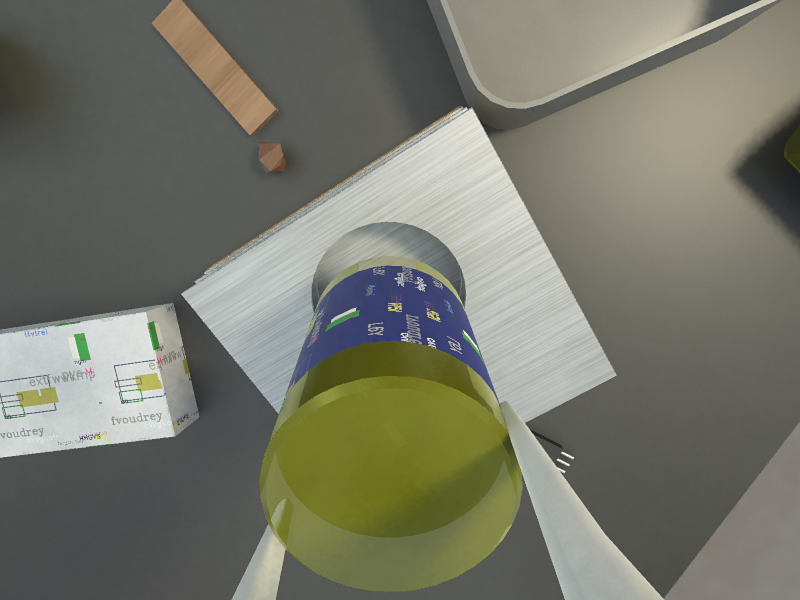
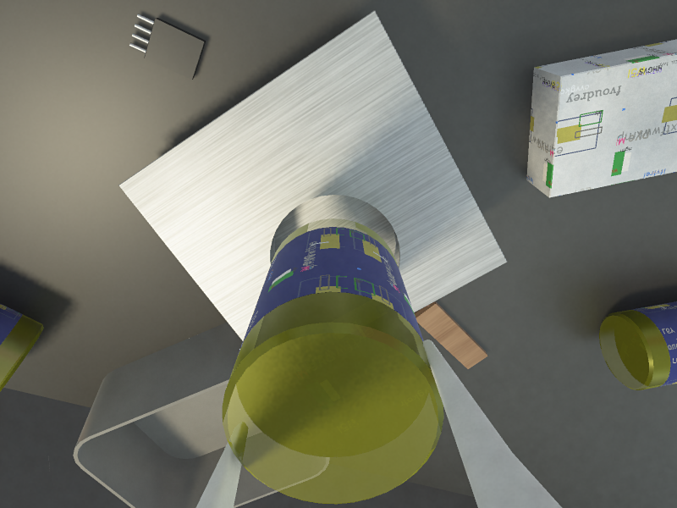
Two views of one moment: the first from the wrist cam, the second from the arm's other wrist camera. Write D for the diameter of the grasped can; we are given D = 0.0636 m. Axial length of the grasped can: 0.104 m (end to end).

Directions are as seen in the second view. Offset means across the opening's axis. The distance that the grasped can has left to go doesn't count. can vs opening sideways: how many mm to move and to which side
1 mm, right
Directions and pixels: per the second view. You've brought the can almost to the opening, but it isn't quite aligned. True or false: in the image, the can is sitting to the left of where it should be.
True
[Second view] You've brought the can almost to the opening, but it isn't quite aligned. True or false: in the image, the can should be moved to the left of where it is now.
False
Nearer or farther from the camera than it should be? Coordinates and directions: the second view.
nearer
